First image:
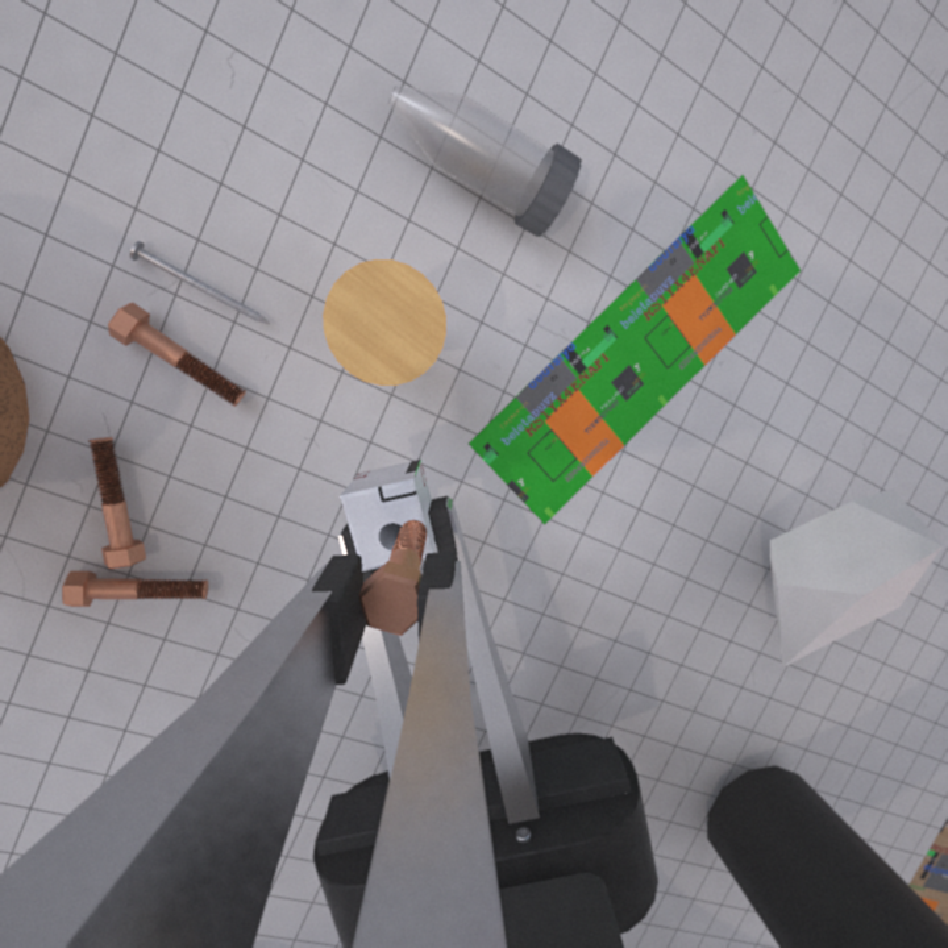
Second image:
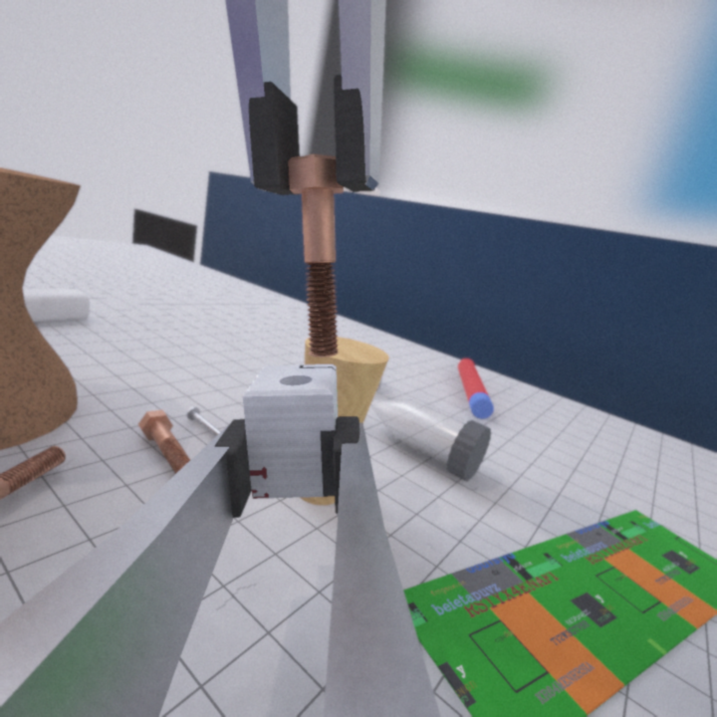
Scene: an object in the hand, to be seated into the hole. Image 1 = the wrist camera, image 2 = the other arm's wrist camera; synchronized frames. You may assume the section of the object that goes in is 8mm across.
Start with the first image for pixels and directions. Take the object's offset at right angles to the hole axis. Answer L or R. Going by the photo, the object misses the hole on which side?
R
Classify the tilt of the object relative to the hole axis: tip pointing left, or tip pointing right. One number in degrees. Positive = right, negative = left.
0
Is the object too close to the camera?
Yes.
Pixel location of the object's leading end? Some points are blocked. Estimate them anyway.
(413, 532)
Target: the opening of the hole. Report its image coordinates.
(393, 536)
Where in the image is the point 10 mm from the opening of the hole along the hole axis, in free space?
(388, 549)
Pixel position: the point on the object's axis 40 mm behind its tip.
(396, 590)
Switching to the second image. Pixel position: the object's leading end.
(323, 353)
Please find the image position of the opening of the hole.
(295, 380)
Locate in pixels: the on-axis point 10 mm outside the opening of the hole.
(293, 343)
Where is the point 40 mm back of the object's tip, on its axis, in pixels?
(317, 193)
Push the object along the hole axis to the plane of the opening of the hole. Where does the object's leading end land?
(324, 377)
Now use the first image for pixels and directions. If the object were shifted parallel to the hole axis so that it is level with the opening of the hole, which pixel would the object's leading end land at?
(415, 525)
